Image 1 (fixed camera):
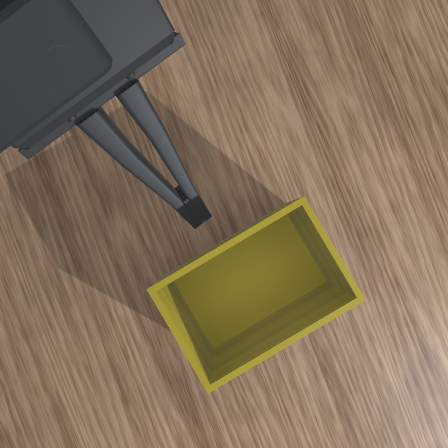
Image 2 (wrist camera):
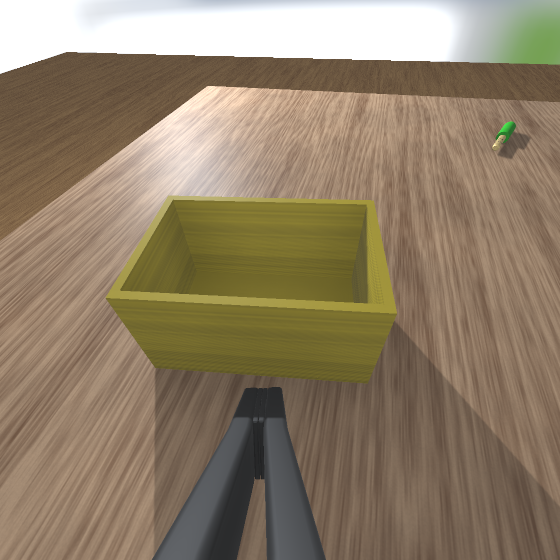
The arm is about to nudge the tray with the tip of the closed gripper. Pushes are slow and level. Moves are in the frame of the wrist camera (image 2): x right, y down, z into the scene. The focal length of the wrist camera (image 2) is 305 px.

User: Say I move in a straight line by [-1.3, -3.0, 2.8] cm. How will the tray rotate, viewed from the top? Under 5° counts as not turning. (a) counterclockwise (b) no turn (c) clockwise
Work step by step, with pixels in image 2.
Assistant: The push goes from [264, 411] to [241, 327].
In image 2, it goes mostly up.
The center of mass is at [264, 291].
The push's line passes left of the center of mass.
Pushing up, left of the center of mass, turns it clockwise.
Answer: c
